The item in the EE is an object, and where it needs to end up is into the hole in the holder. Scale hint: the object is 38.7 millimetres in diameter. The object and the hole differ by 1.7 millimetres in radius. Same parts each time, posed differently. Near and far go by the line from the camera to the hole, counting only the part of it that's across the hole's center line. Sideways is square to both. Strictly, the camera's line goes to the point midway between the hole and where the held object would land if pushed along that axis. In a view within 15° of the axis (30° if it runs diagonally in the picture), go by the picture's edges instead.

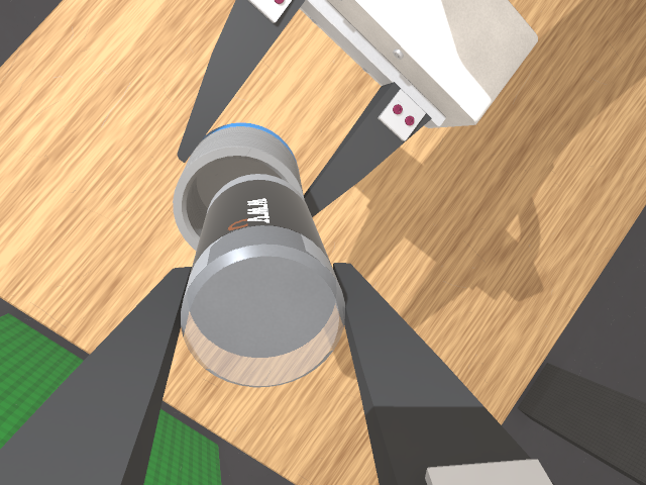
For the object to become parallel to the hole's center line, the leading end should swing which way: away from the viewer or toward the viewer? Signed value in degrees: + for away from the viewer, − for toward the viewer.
-6

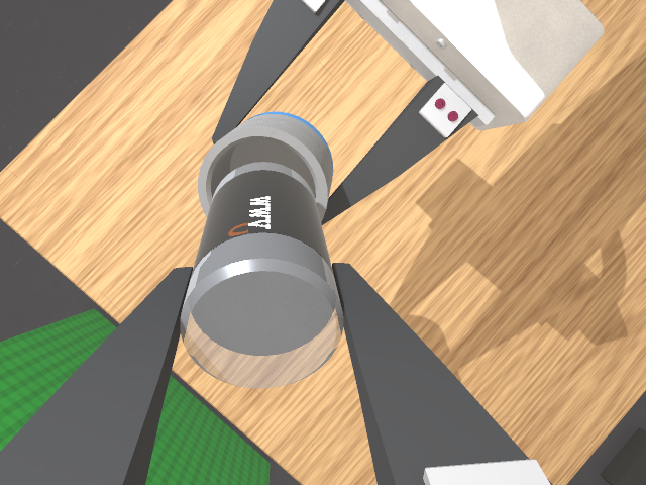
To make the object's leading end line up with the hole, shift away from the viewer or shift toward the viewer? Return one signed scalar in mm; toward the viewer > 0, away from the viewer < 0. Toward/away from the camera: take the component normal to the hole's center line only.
+1

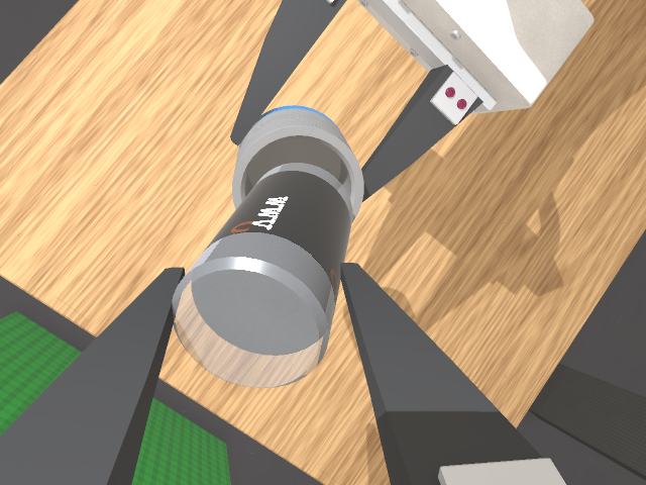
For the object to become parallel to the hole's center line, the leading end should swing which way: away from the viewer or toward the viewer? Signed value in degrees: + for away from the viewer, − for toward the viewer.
-2
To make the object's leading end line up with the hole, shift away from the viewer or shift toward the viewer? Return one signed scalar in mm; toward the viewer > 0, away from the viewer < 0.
+3
